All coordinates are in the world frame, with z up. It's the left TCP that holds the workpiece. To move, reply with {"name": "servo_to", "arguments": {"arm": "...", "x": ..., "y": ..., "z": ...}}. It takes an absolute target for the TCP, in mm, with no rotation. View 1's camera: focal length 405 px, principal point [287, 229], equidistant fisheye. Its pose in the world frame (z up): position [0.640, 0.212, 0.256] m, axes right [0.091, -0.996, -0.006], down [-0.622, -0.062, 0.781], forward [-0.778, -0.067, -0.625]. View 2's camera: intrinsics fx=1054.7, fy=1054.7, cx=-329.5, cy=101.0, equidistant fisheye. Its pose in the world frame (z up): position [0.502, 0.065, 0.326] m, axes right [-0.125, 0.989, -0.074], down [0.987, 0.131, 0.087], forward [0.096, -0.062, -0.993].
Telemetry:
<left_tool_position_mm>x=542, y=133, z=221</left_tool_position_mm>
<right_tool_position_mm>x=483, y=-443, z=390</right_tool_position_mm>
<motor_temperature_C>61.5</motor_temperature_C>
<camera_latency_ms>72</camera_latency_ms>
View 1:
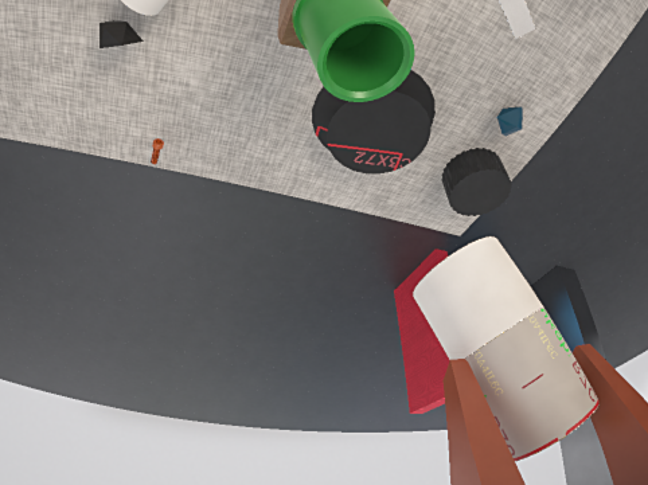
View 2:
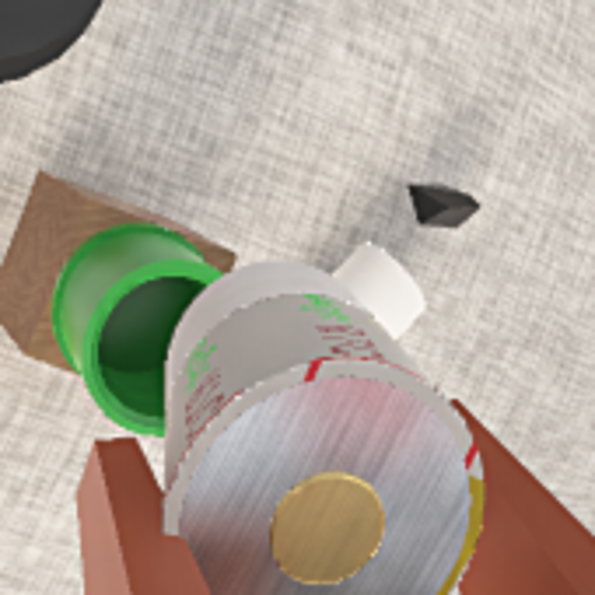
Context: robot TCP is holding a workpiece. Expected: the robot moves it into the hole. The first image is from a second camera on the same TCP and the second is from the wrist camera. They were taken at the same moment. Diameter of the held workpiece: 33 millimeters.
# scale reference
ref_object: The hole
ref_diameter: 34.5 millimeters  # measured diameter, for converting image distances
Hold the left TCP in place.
{"name": "servo_to", "arguments": {"arm": "left", "x": 542, "y": 133, "z": 221}}
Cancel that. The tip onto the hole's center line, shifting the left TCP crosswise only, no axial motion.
{"name": "servo_to", "arguments": {"arm": "left", "x": 561, "y": 141, "z": 223}}
